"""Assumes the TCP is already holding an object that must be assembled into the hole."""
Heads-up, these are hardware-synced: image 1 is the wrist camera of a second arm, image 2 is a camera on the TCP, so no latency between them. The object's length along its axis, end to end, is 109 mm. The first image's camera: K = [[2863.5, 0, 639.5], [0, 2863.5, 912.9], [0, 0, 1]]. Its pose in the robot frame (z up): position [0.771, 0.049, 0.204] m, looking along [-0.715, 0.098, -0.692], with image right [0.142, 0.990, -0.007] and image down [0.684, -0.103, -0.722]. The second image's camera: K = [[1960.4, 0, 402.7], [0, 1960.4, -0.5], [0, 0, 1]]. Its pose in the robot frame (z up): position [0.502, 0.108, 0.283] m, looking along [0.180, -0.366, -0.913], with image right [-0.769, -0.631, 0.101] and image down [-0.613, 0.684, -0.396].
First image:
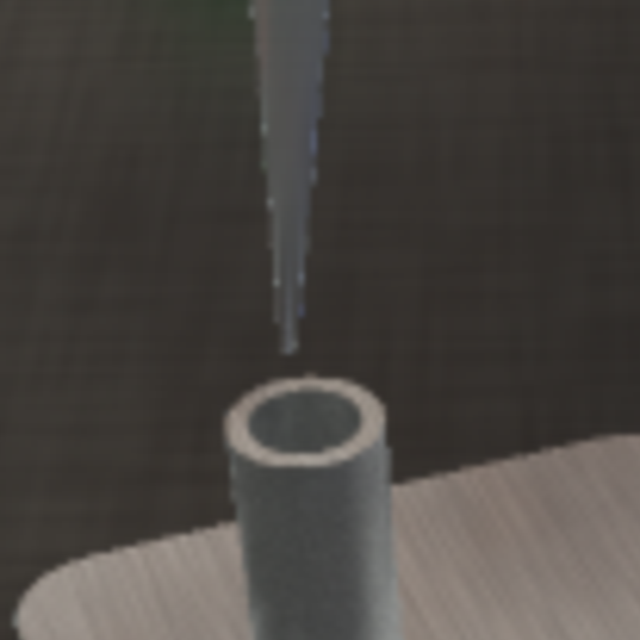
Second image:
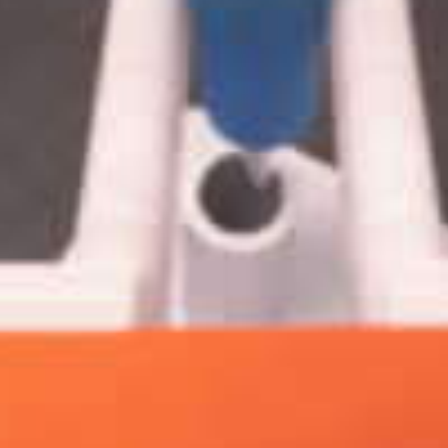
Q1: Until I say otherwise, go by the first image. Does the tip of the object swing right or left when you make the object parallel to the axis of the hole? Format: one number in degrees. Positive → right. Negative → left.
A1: 5.7
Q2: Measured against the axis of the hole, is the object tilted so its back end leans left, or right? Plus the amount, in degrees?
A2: Right, 5.7°
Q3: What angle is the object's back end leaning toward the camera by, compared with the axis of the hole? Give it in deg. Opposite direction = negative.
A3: -2.3
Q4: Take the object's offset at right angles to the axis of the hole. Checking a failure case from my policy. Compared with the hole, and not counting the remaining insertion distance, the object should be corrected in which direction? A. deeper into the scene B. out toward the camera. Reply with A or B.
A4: B
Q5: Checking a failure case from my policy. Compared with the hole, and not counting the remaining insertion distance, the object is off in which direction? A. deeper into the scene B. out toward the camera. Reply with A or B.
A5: A
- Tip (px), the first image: (288, 350)
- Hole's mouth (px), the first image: (305, 421)
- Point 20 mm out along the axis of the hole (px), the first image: (285, 229)
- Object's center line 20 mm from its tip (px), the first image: (289, 147)
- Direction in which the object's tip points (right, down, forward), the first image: [-0.09, 0.76, 0.65]
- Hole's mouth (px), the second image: (241, 193)
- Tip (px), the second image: (260, 182)
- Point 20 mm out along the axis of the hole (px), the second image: (246, 139)
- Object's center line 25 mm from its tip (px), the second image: (260, 132)
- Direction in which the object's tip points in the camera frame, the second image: [-0.07, 0.30, 0.95]
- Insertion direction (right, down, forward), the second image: [-0.10, 0.40, 0.91]
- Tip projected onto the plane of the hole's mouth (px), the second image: (258, 198)
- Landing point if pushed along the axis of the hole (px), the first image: (294, 410)
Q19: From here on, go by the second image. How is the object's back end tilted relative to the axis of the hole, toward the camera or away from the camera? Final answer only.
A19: Toward
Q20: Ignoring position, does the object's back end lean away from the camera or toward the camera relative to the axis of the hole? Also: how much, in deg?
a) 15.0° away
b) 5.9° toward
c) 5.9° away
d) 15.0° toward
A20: b
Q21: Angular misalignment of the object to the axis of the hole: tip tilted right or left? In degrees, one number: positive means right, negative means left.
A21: 1.4
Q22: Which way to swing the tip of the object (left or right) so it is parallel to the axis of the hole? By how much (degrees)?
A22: Left, 1.4°
